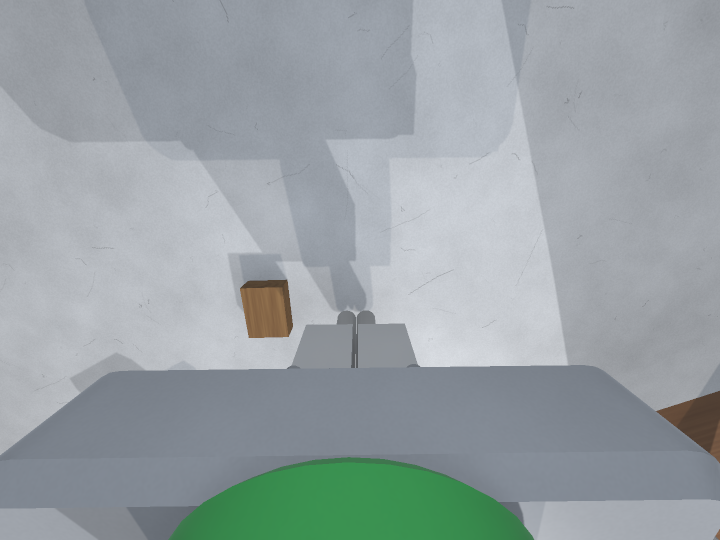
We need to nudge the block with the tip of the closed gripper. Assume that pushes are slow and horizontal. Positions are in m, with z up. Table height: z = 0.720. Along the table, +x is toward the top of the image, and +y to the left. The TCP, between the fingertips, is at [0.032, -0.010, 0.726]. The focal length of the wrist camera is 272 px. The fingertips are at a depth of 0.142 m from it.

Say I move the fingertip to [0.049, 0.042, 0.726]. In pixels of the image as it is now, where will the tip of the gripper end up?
[253, 291]

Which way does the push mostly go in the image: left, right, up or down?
left

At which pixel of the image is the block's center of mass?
[268, 308]

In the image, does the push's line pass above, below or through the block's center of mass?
Above it

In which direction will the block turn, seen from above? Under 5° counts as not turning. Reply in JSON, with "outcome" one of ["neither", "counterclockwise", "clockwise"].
{"outcome": "counterclockwise"}
